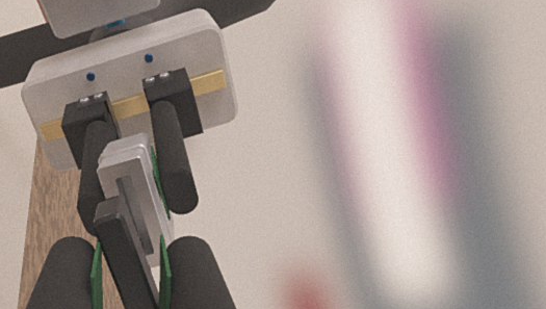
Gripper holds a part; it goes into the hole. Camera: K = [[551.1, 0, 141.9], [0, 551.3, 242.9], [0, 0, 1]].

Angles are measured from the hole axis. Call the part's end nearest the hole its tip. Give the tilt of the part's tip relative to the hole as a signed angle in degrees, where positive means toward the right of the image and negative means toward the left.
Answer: -3°

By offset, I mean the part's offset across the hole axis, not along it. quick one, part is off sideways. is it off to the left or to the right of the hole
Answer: to the left

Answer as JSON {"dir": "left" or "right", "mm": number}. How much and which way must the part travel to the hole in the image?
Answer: {"dir": "right", "mm": 1}

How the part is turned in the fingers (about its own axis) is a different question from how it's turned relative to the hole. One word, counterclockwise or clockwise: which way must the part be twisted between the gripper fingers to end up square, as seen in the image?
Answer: clockwise

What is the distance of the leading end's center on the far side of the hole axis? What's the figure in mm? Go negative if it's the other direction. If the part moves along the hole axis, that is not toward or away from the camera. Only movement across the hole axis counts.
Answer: -2

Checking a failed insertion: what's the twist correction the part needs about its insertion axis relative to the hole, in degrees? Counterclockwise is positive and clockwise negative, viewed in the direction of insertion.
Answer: -2°
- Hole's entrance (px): (135, 216)
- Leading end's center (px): (129, 236)
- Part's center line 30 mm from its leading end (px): (129, 271)
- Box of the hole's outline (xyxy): [114, 174, 154, 257]
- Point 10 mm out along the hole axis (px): (133, 225)
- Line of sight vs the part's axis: 18 deg
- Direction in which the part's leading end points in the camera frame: [-0.02, -0.32, 0.95]
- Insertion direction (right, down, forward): [0.04, -0.32, 0.95]
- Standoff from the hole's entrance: 29 mm
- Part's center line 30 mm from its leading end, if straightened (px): (123, 271)
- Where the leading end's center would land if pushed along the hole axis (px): (134, 211)
